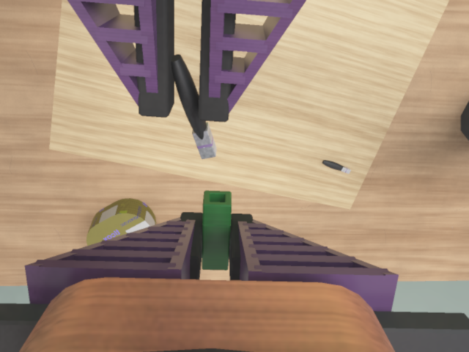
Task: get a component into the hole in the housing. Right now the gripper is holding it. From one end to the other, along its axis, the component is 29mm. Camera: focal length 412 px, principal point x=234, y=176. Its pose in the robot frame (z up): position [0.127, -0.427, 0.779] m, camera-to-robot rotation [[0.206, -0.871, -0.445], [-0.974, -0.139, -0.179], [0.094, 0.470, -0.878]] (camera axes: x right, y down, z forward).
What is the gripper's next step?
Swing the component's back end 16.7° right and 10.2° away from the camera, pivoting on its tip. Twist it 2.3° counterclockwise, as seen from its back end. Shift the component 2.7 mm right and 2.7 mm towards the camera. Then slide it straight in.
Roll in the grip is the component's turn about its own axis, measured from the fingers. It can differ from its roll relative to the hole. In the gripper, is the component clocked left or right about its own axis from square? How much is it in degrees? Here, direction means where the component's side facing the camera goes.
Hard to tell from this view: probably between 20.0° left and 10.0° right. A closer look or another angle would help.
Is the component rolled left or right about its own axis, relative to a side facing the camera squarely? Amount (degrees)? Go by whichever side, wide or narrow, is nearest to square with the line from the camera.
Unclear from this view: probably between 40.0° left and 10.0° left. I'd look again from closer, or from another side.
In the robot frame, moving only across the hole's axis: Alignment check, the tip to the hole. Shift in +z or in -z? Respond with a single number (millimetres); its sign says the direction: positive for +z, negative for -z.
2.8
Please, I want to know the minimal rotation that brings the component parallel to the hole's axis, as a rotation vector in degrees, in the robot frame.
[-1, 9, -17]
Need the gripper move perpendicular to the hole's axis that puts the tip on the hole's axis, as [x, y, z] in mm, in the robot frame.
[0.3, -2.5, 2.8]
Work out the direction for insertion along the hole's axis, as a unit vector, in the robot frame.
[-0.99, -0.16, -0.02]
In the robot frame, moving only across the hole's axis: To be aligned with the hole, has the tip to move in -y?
yes
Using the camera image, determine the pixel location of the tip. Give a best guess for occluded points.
x=209, y=153
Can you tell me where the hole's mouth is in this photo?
x=217, y=197
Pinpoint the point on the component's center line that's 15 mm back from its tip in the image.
x=193, y=107
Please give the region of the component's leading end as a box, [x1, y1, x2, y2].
[201, 147, 216, 159]
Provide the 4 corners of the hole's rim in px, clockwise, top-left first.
x=209, y=193, x=225, y=193, x=225, y=202, x=209, y=201
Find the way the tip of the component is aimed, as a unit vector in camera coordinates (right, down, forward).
[0.23, 0.75, 0.62]
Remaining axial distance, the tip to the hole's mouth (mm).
12.5 mm
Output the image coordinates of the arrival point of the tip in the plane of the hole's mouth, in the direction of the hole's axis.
x=208, y=192
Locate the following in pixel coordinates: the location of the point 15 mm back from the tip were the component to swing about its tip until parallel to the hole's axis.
x=210, y=101
